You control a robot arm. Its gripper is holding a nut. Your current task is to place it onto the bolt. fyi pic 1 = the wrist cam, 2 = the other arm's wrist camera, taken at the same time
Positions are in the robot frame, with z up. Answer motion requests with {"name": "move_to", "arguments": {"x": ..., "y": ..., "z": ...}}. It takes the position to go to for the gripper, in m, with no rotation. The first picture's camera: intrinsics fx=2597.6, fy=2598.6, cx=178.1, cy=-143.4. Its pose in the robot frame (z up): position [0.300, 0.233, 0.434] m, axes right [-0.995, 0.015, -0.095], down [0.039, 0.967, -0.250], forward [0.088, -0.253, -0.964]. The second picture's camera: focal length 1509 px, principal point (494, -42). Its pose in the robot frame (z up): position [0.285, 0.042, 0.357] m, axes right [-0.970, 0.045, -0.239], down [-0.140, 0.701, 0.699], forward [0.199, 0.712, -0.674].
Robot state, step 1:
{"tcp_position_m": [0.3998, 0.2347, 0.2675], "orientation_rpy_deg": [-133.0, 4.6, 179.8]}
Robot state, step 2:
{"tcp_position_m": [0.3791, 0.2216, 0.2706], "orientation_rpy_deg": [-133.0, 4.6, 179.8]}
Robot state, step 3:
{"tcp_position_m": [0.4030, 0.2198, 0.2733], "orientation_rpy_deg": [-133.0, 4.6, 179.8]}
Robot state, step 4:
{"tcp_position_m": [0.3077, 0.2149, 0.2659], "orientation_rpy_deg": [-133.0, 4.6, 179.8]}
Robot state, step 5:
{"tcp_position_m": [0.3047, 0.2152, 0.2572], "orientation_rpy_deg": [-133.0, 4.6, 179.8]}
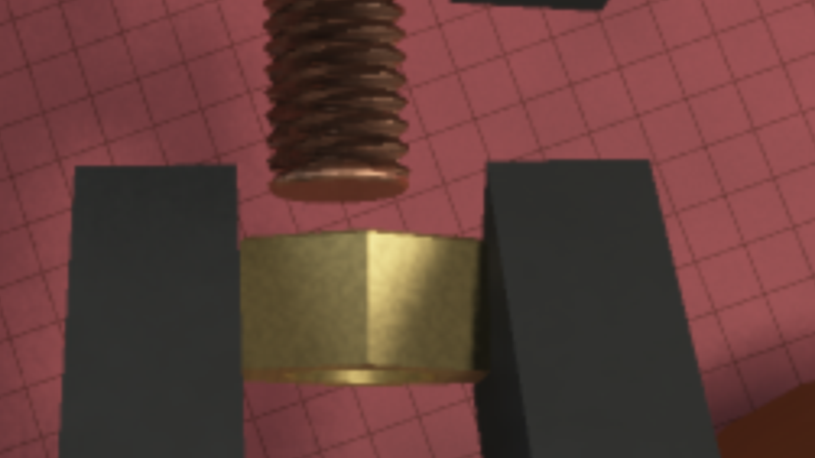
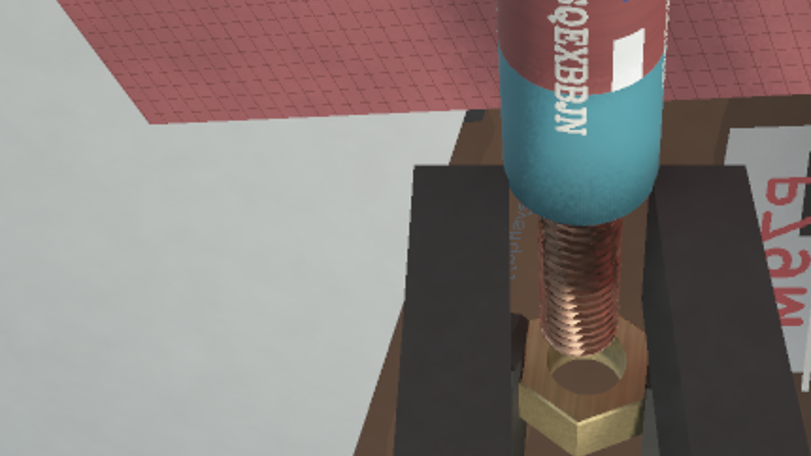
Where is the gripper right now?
[0.3047, 0.2152, 0.2572]
